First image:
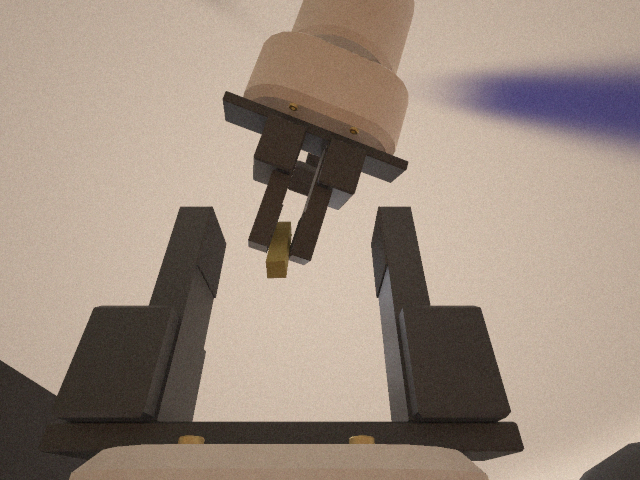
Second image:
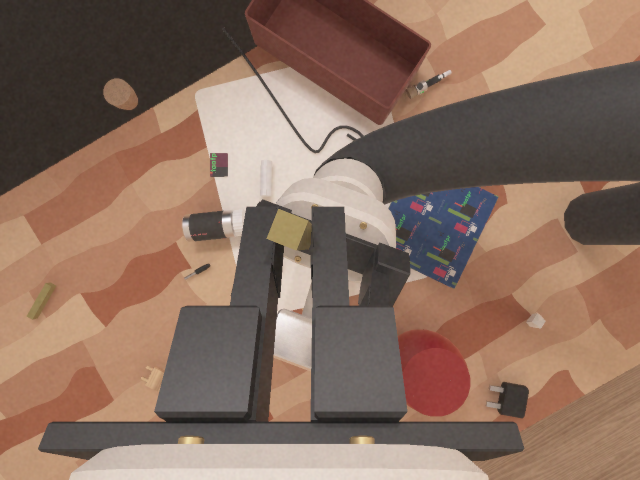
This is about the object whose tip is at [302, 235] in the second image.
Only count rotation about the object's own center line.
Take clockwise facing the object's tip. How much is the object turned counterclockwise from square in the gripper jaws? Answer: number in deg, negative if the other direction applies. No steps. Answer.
22

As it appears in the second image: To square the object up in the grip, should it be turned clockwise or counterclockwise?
counterclockwise

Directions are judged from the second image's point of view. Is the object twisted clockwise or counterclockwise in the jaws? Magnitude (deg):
22° clockwise

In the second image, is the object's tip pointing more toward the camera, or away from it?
away
